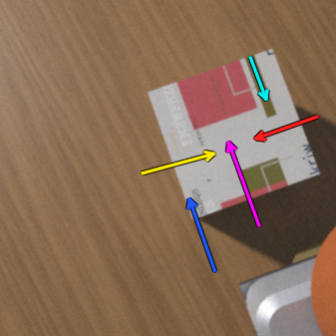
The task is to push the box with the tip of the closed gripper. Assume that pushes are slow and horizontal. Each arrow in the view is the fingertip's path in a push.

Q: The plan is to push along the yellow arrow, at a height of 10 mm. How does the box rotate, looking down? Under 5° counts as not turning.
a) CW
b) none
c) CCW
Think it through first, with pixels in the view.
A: The push goes from [142, 173] to [213, 153].
In the view, it goes mostly right.
The center of mass is at [229, 143]. Projected to the push's height, it's at [227, 149].
The push's line passes through the center of mass.
Pushing right, through the center of mass, slides it with almost no turn.
Answer: b
